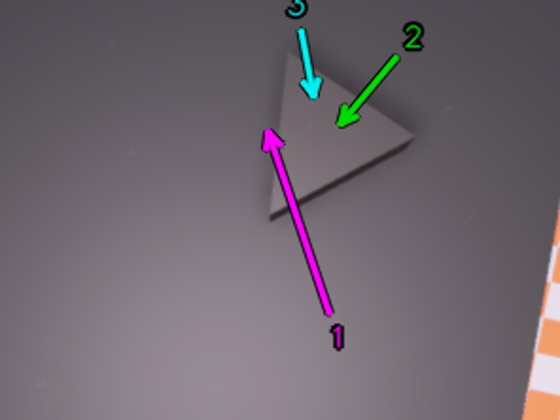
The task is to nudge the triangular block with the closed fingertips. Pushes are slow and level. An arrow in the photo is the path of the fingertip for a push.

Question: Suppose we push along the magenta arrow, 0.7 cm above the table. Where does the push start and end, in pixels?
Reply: From (329, 312) to (268, 132)

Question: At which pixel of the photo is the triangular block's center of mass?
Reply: (322, 140)

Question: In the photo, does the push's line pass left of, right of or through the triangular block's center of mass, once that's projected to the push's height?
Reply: Left of it

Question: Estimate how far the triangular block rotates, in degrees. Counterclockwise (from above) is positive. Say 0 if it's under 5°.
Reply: -75
